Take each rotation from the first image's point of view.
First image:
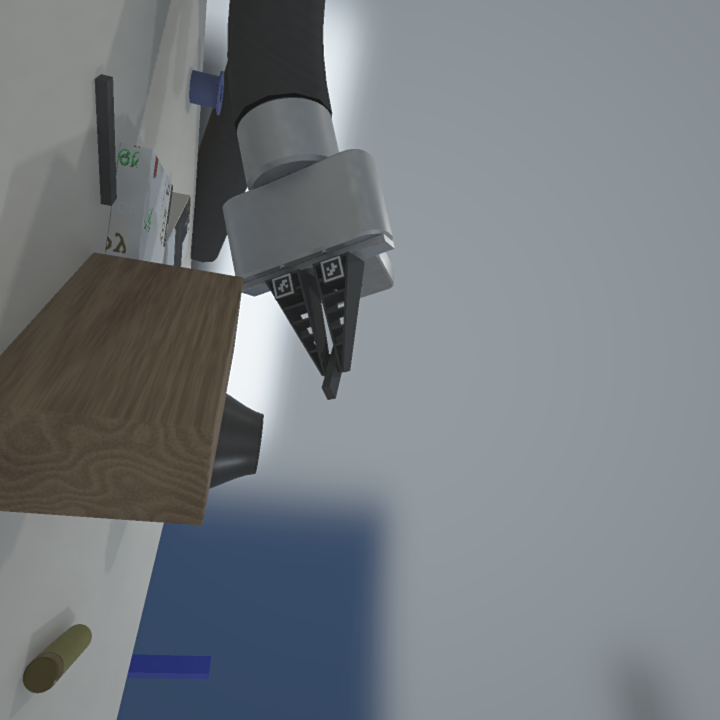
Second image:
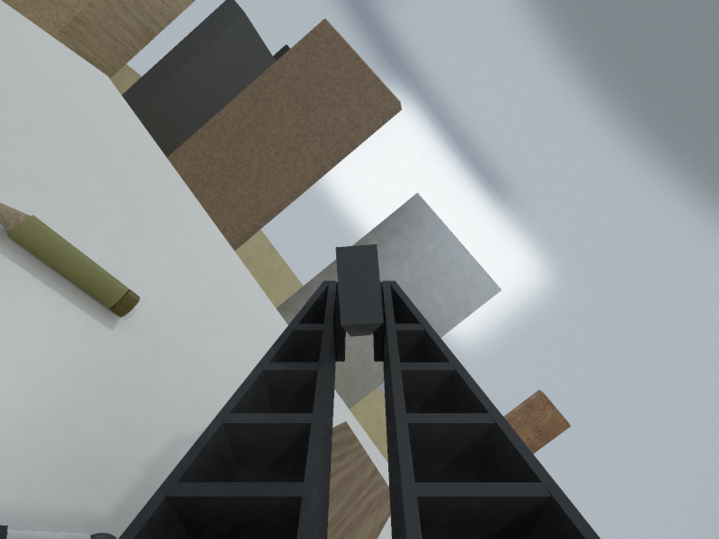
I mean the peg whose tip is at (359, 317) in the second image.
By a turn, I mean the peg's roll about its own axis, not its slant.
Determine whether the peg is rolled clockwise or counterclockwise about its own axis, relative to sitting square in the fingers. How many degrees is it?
4 degrees clockwise
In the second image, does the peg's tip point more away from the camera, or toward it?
away
